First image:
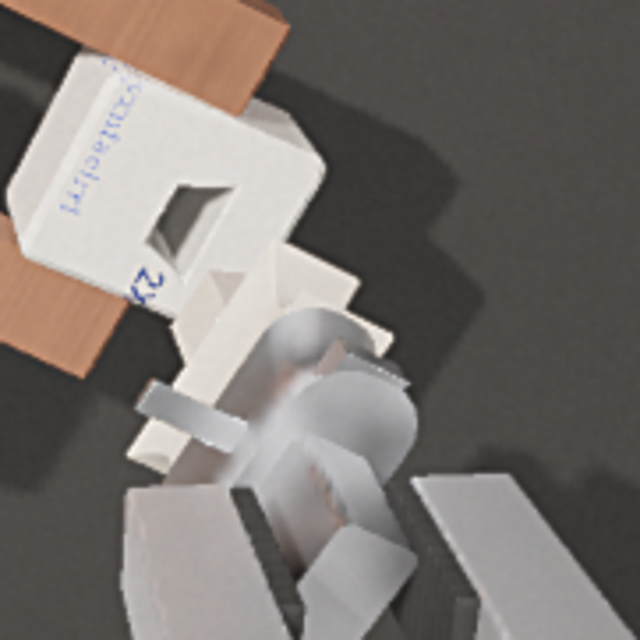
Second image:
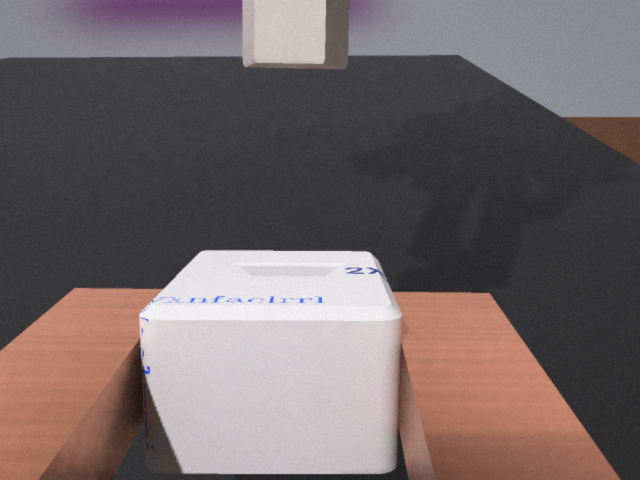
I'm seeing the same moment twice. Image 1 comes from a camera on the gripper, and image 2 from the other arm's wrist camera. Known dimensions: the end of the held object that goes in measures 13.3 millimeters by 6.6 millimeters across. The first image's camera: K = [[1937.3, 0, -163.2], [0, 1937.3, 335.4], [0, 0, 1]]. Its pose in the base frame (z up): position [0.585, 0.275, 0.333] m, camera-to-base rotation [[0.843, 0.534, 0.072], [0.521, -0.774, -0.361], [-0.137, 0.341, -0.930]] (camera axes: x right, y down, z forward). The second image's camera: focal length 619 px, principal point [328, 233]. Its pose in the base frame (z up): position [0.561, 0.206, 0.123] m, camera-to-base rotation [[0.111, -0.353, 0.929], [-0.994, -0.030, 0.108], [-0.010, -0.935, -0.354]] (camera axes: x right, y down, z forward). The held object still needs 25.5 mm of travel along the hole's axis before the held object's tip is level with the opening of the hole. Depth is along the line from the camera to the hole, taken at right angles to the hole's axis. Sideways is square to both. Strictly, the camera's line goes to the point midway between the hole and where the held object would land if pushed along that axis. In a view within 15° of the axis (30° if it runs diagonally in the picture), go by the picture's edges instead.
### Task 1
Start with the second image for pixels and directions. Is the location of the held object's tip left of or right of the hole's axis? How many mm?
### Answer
Right, 0.4 mm
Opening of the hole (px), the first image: [185, 225]
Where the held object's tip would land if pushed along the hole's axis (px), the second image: [292, 272]
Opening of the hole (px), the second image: [289, 269]
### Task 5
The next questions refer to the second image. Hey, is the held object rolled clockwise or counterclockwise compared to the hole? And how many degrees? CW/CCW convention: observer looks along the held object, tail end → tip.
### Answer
Clockwise, 3 deg
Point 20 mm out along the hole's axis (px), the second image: [289, 112]
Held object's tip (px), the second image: [292, 65]
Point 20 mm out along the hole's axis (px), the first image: [218, 290]
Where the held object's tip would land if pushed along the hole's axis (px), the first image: [172, 224]
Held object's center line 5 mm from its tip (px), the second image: [292, 22]
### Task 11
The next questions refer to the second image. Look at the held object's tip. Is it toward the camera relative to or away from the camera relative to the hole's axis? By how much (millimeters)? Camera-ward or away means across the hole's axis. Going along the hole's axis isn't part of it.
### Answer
Toward, 1.7 mm
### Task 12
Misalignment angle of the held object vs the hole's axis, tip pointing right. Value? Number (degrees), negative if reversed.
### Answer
-1
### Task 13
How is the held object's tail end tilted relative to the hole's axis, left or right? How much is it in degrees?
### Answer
Right, 1 deg
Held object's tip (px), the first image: [213, 308]
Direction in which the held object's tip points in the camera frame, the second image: [-0.02, 0.98, 0.17]
